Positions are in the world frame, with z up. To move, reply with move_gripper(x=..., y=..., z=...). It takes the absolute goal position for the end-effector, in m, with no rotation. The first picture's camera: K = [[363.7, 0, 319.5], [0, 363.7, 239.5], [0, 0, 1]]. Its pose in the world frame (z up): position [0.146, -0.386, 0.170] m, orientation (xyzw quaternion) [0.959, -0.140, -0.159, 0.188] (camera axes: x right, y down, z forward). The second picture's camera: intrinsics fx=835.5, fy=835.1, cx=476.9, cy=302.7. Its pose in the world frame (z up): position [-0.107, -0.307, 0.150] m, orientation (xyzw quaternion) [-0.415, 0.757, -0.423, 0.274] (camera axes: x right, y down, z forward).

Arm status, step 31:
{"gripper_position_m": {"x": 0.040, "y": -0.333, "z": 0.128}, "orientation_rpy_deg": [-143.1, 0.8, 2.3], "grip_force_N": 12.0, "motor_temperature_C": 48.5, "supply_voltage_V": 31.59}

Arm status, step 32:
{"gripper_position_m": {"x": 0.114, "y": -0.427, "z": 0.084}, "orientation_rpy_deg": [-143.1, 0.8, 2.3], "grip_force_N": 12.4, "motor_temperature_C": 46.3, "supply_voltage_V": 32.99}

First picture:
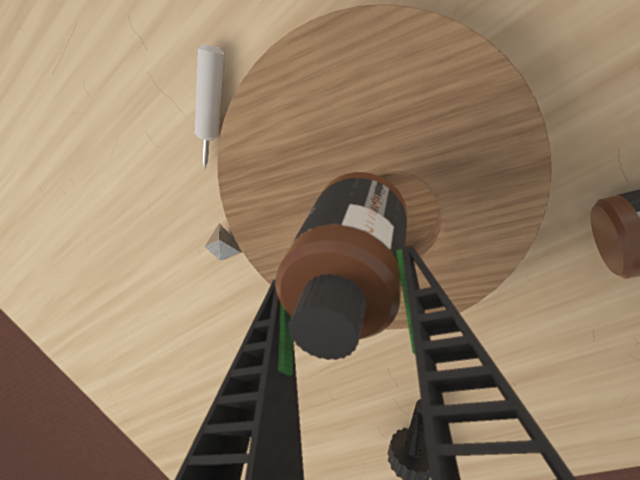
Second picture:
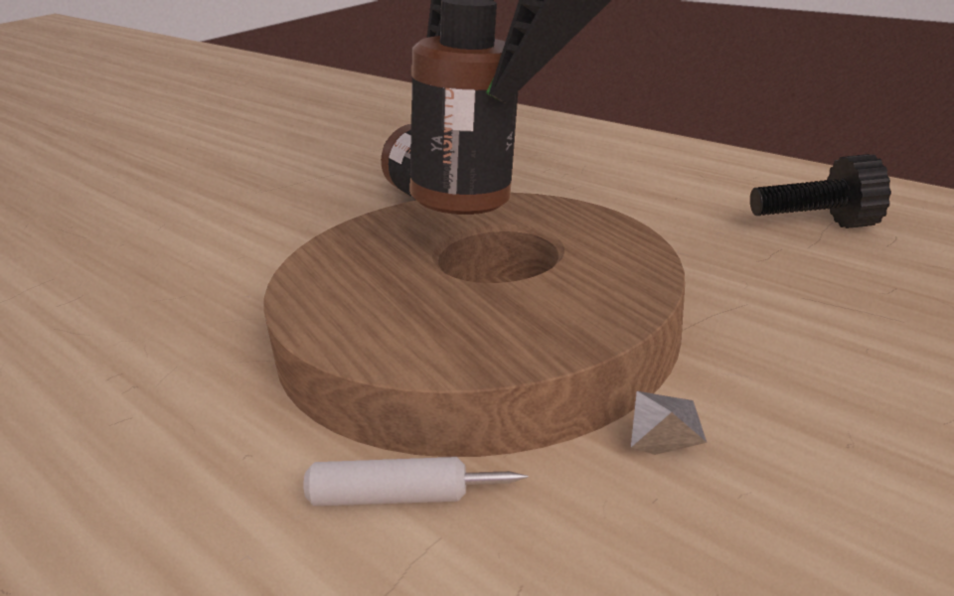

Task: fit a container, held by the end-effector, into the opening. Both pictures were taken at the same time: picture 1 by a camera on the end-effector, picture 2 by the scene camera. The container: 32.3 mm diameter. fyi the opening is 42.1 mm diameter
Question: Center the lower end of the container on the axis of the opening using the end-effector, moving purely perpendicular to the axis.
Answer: move_gripper(x=0.118, y=-0.442, z=0.084)
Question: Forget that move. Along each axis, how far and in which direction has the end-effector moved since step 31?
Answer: {"x": 0.074, "y": -0.094, "z": -0.044}
